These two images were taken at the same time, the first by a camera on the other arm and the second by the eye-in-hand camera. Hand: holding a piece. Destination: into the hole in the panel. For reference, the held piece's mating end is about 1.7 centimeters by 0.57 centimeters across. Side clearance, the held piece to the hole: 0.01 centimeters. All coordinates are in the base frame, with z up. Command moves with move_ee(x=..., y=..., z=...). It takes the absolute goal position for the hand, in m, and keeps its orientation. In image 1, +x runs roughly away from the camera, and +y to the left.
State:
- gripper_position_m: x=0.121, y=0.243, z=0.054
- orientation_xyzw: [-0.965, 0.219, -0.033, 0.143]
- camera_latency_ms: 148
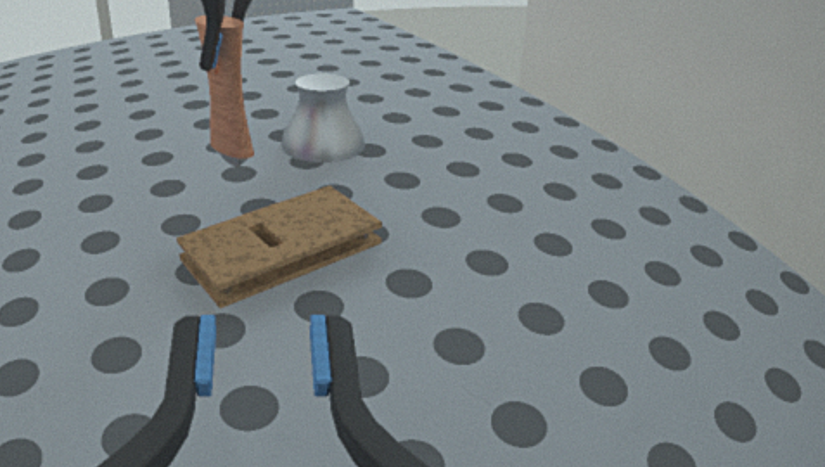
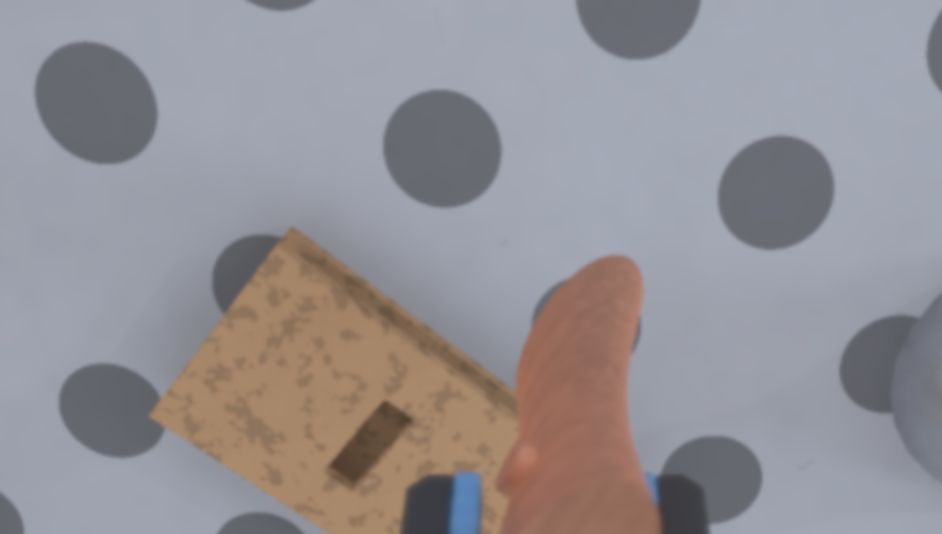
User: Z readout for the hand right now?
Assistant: 0.054 m
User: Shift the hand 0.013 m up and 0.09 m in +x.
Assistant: move_ee(x=0.211, y=0.243, z=0.067)
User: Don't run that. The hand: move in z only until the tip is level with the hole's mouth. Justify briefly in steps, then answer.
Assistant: Now at x=0.121, y=0.243, z=0.054
Move by x=0.000, y=0.000, z=-0.011
x: 0.121 + 0.000 = 0.121
y: 0.243 + 0.000 = 0.243
z: 0.054 - 0.011 = 0.043
So: move_ee(x=0.121, y=0.243, z=0.043)
